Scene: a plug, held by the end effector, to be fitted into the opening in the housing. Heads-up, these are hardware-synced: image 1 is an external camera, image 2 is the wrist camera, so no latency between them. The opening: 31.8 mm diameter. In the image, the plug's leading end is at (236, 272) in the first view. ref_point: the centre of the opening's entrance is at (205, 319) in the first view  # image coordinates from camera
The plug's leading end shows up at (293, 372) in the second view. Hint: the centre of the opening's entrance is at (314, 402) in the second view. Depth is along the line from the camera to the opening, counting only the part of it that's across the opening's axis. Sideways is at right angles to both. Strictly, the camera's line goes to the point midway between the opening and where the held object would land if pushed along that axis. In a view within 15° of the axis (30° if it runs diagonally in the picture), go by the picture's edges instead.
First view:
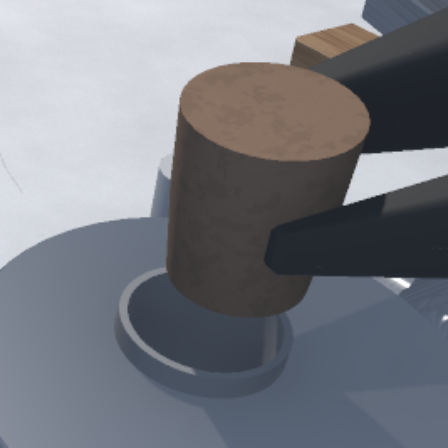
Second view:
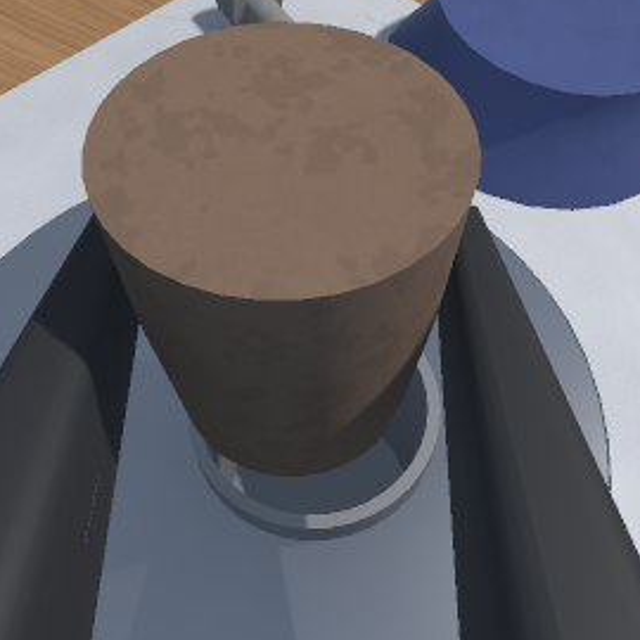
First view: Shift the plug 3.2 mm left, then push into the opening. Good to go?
No. Swing the plug's back end 3° right, pivoting on its leading end. Then make that move, and push it straight in.
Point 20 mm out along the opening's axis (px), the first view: (227, 243)
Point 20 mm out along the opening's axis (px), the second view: (310, 329)
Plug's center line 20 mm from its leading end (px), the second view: (289, 272)
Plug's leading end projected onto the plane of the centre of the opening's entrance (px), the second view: (298, 418)
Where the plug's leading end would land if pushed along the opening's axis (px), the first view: (220, 324)
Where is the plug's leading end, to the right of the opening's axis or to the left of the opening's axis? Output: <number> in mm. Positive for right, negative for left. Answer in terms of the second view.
-2.4
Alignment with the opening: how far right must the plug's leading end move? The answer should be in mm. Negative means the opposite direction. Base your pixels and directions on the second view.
2.4
